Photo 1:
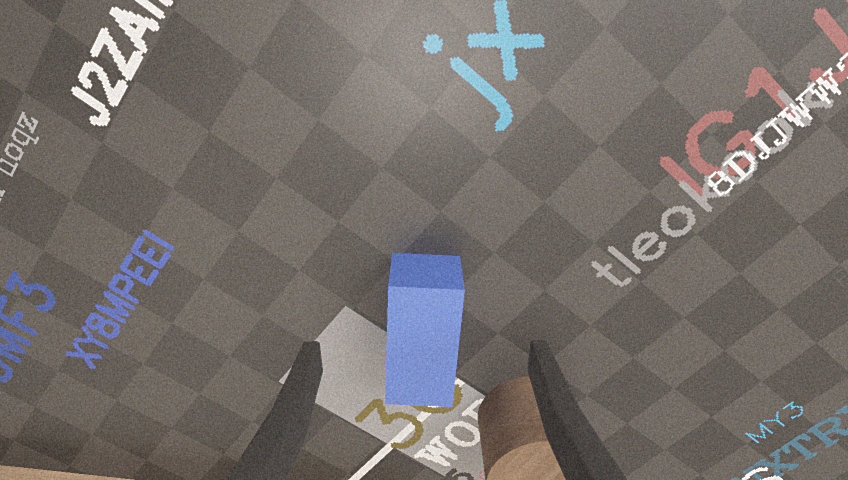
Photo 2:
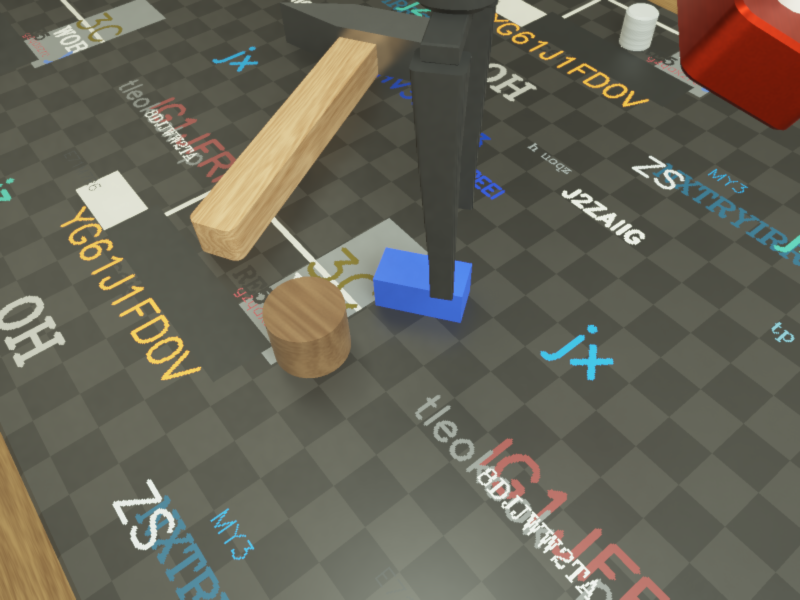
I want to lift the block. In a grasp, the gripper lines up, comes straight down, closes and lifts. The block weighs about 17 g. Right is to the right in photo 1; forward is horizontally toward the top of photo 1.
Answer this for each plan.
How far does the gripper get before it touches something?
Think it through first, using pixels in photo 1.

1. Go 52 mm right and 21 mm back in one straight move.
Path of the gripper's tip: (425, 356) to (617, 419)
Height above the table: 40 mm to 40 mm
Nothing is in the way.
Answer: All the way
